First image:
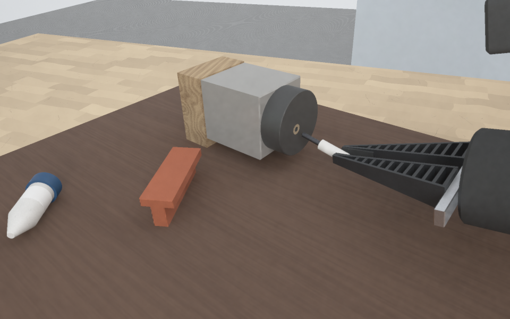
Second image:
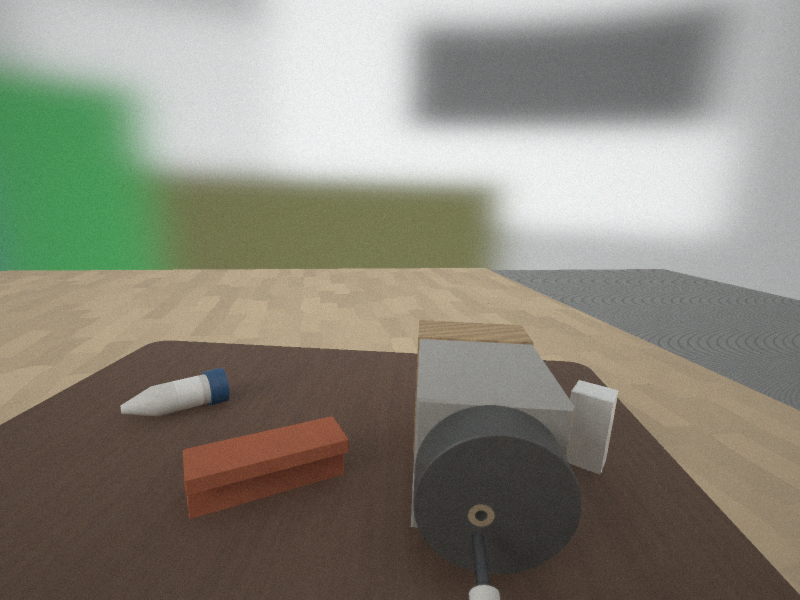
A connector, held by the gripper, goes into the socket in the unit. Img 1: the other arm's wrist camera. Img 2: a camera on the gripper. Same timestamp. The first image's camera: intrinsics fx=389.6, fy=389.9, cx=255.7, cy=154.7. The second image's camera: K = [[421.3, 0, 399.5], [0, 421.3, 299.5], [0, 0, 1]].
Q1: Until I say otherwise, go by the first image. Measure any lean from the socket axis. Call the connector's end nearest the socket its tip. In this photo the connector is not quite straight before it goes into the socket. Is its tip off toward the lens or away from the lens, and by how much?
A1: Toward the lens, 7.2°
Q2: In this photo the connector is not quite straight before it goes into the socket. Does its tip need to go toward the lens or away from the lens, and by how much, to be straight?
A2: Away from the lens, 7.2°
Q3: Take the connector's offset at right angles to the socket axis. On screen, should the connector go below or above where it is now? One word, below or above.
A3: above
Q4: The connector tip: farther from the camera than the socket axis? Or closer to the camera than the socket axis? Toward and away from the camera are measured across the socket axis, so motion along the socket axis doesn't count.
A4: Closer
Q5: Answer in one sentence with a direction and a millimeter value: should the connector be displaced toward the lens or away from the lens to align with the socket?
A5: It should be displaced 1.0 mm away from the lens.
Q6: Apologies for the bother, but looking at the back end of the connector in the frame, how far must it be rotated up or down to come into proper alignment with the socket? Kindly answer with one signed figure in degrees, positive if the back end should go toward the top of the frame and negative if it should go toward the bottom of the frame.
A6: +10.0°
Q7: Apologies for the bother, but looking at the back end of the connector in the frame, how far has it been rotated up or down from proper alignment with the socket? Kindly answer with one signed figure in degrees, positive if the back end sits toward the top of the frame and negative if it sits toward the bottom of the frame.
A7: -10.0°
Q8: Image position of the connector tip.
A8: (302, 133)
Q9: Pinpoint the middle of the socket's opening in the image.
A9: (296, 129)
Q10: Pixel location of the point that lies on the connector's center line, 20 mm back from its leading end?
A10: (322, 145)
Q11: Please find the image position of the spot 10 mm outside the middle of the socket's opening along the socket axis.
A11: (306, 132)
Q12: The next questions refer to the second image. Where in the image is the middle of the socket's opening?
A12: (481, 515)
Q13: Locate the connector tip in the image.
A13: (477, 534)
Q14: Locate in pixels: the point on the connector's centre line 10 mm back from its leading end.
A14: (481, 565)
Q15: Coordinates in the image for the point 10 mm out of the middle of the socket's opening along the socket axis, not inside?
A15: (485, 538)
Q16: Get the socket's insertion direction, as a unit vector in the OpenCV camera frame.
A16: [0.06, -0.25, 0.97]
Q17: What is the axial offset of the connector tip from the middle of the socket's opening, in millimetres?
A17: 7.2
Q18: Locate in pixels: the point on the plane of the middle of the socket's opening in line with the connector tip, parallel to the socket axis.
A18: (475, 518)
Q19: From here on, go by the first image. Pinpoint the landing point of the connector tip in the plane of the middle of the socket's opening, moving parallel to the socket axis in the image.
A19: (294, 131)
